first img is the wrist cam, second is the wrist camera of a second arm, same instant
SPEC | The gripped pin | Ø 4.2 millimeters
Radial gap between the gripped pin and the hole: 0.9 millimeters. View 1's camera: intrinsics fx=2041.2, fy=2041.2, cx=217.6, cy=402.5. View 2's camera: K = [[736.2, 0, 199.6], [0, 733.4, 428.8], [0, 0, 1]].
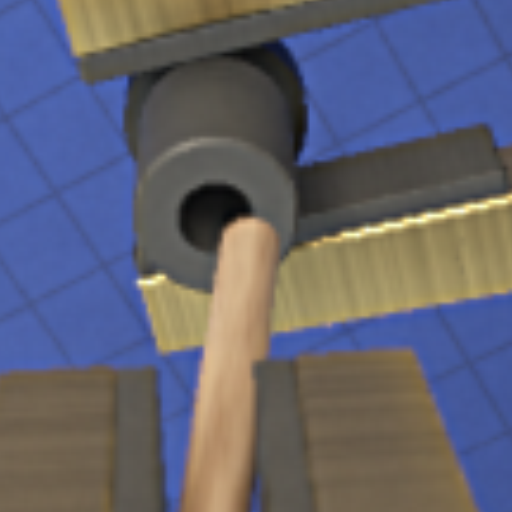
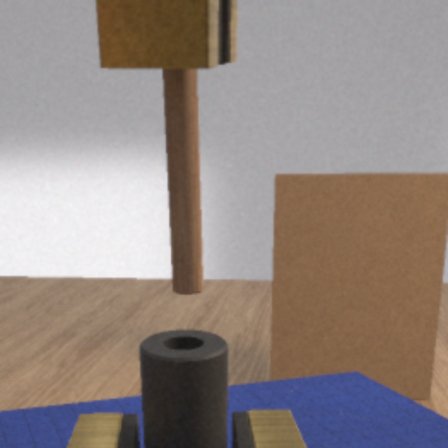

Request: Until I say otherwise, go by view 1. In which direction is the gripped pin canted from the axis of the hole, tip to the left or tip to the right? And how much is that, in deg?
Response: Right, 4.1°

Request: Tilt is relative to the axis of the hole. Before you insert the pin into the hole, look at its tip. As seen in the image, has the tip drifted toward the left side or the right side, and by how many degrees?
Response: The right side, 4.1 degrees

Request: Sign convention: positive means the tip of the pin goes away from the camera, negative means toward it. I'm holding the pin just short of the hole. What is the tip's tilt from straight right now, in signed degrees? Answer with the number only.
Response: -2.0

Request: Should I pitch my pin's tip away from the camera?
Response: Yes.

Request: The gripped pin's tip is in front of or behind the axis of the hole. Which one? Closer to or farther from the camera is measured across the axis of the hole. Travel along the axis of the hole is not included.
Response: In front

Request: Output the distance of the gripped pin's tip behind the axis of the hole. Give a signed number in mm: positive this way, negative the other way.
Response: -1
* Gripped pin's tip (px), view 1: (251, 244)
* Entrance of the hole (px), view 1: (215, 218)
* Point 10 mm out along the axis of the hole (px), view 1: (215, 271)
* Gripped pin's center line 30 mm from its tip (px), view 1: (222, 456)
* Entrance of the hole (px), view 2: (183, 343)
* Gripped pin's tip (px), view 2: (188, 291)
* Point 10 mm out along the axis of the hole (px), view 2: (182, 275)
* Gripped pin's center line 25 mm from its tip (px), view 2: (180, 91)
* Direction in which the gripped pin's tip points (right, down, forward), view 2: [0.03, 0.93, 0.37]
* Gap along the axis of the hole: 8 mm
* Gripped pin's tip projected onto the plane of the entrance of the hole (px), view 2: (189, 349)
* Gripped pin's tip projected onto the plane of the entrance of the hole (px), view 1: (249, 200)

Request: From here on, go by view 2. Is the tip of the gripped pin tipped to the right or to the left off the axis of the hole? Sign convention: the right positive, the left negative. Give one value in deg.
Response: 1.1
